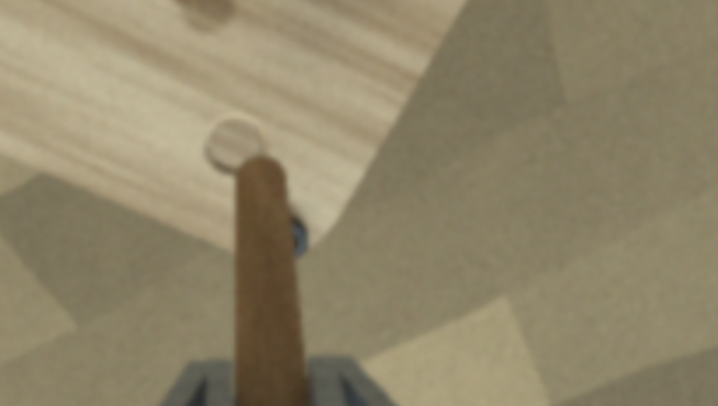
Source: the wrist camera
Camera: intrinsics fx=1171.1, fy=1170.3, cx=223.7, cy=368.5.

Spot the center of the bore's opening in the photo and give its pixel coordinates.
[235, 145]

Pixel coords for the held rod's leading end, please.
[261, 179]

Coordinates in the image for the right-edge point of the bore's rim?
[262, 143]

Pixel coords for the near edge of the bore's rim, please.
[233, 119]

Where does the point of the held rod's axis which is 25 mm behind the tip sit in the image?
[265, 262]

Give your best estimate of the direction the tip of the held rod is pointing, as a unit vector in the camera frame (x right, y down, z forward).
[0.01, -0.51, 0.86]

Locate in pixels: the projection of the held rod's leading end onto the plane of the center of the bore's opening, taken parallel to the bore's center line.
[257, 144]

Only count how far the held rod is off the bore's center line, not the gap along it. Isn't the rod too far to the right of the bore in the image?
Yes

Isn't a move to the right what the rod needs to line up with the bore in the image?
No

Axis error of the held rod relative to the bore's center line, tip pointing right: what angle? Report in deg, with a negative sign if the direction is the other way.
0.9

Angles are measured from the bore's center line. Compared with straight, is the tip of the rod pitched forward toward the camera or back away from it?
The tip is pitched back away from the camera.

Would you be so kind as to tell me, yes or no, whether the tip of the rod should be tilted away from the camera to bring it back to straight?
No
